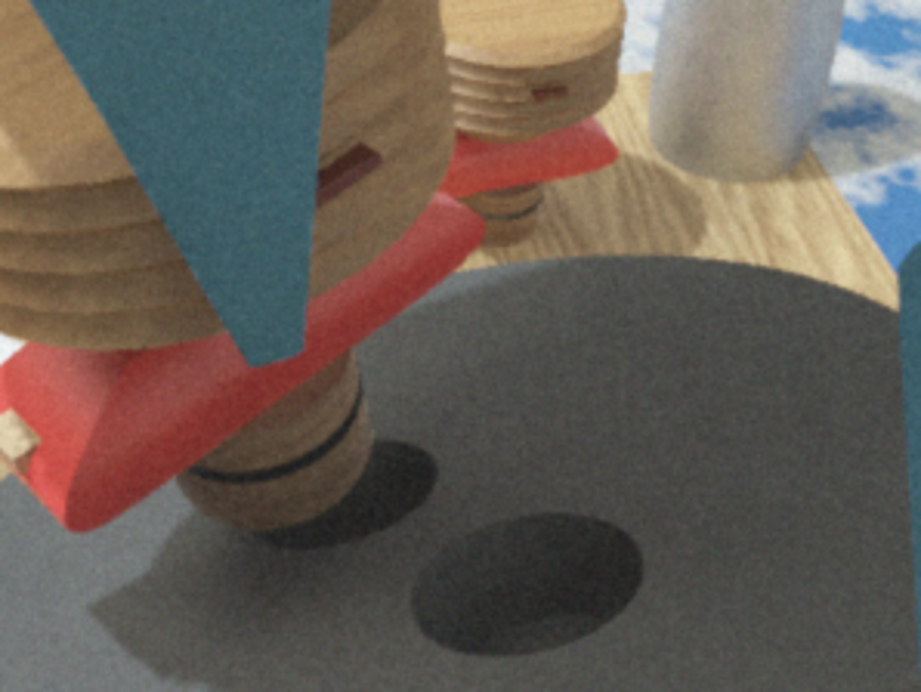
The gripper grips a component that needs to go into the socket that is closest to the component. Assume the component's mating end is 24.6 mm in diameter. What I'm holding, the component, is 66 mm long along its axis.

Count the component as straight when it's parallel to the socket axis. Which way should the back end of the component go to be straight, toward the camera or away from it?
Away from the camera, by 21°.
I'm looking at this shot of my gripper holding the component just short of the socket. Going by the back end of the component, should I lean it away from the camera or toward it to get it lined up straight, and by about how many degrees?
Away from the camera, 21°
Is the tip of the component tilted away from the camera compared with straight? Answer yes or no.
yes
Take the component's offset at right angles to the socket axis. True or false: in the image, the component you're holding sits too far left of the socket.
True
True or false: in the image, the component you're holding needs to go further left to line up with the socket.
False
